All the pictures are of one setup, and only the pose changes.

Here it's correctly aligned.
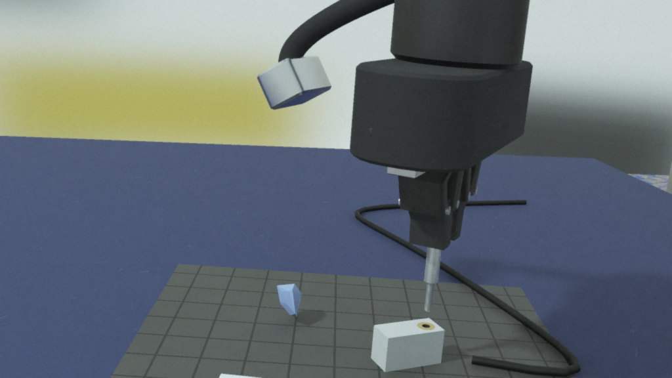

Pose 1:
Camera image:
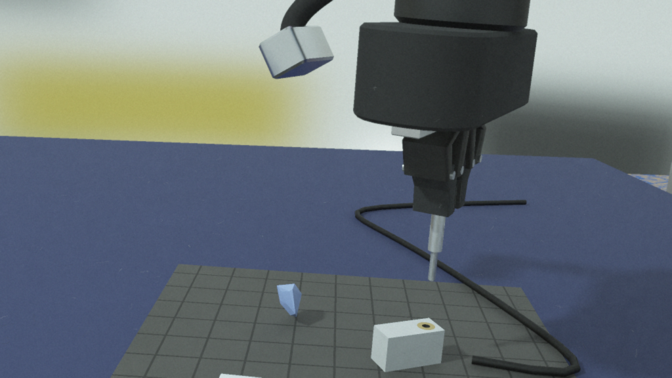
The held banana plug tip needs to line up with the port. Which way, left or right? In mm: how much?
Left, 0.2 mm
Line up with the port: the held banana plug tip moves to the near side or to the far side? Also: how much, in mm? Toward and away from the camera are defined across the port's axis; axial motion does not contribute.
Far side, 0.1 mm
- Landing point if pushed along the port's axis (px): (426, 326)
